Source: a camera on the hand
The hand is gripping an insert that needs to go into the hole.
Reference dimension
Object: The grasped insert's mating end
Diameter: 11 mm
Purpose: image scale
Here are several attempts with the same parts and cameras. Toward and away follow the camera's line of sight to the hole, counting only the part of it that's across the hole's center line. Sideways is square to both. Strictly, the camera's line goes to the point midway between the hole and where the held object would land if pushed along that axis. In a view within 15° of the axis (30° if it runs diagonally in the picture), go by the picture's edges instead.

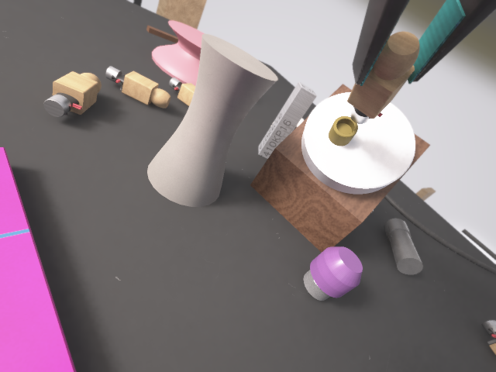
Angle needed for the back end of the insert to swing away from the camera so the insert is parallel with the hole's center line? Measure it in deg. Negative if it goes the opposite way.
4.5

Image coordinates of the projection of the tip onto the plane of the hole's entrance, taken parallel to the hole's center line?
(353, 126)

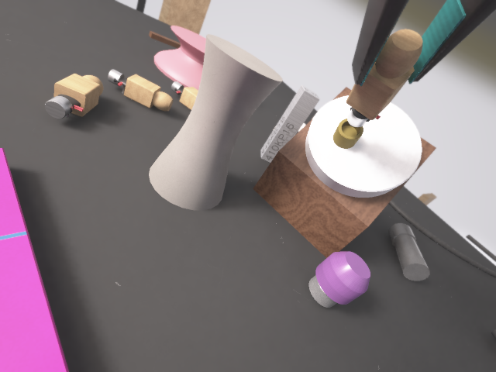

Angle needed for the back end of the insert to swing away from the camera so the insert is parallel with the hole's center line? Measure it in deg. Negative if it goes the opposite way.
0.0

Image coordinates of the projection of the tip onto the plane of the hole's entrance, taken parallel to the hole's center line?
(351, 128)

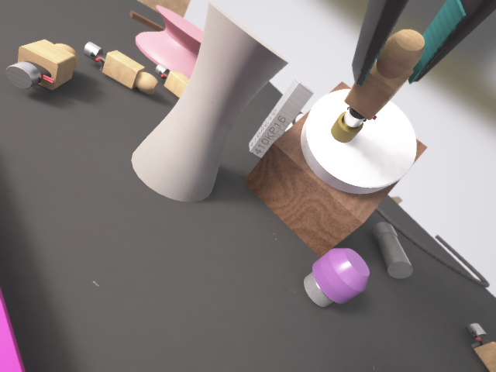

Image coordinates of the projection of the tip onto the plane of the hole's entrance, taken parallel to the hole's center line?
(350, 123)

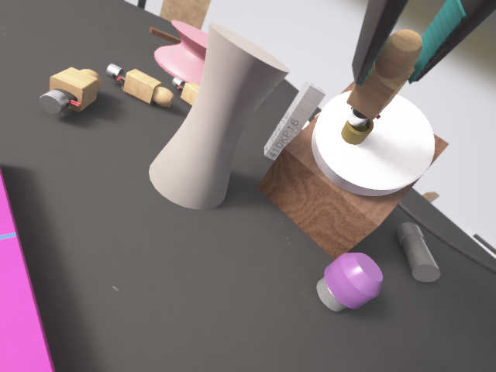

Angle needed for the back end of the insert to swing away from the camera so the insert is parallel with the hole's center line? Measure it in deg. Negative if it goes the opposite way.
0.5

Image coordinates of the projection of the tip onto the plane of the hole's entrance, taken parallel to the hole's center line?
(355, 121)

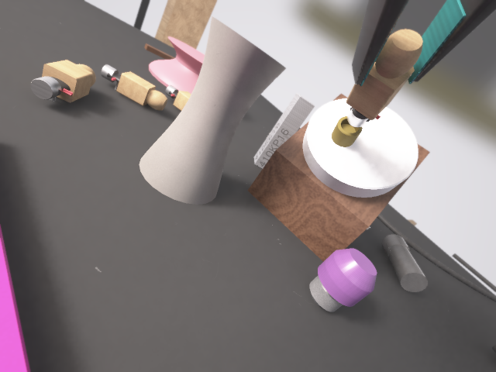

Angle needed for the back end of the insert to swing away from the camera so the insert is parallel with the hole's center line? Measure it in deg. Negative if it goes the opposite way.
7.1

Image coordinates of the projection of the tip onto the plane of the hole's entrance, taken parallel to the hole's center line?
(350, 128)
